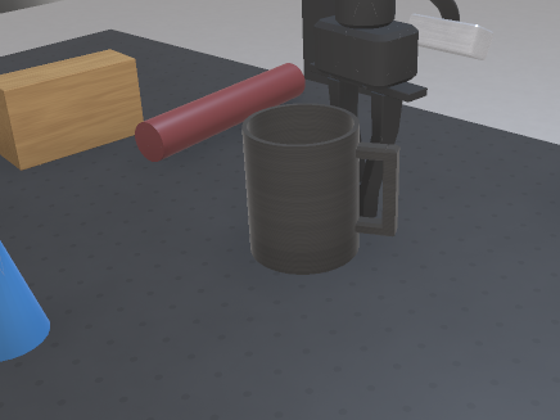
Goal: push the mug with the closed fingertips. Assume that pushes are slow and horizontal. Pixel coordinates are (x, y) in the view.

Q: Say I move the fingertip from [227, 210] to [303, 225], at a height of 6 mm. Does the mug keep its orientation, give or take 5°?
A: No.
